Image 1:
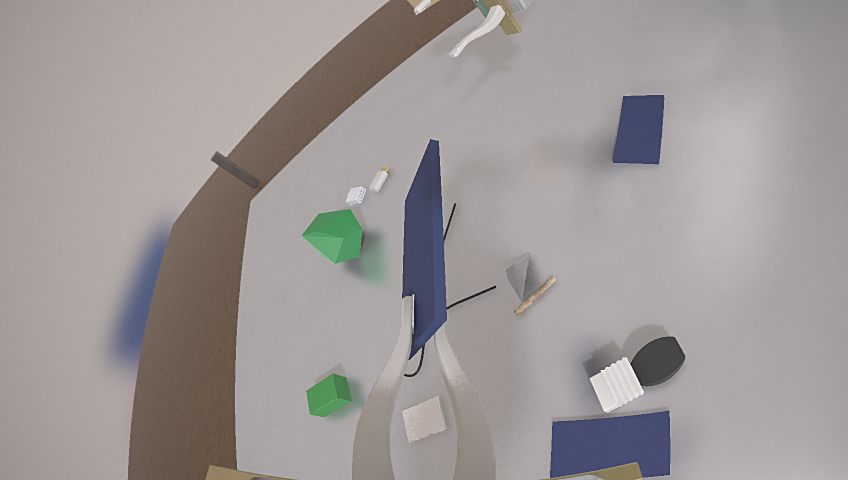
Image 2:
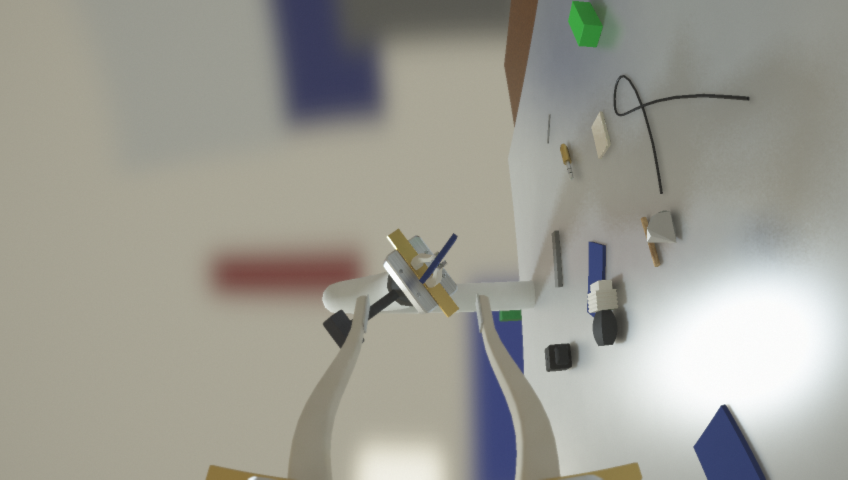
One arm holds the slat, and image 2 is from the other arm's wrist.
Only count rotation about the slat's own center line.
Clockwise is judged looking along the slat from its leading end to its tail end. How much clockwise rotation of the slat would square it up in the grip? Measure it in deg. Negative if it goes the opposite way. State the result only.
+17
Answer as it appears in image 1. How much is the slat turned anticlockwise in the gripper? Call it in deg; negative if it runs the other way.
-17
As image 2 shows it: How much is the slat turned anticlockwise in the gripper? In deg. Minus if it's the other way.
+17
